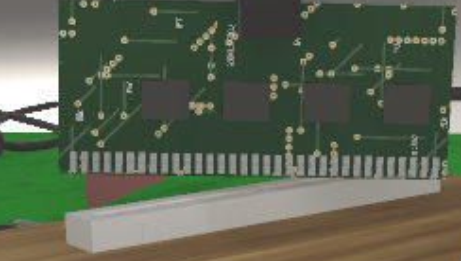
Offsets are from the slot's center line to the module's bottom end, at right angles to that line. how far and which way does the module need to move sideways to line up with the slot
2 mm right
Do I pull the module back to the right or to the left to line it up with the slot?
right
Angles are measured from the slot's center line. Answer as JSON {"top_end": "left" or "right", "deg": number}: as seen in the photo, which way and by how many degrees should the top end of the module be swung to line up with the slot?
{"top_end": "left", "deg": 3.4}
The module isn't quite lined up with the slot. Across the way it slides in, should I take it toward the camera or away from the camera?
away
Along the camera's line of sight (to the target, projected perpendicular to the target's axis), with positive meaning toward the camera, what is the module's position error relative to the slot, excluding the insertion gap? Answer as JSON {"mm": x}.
{"mm": 3}
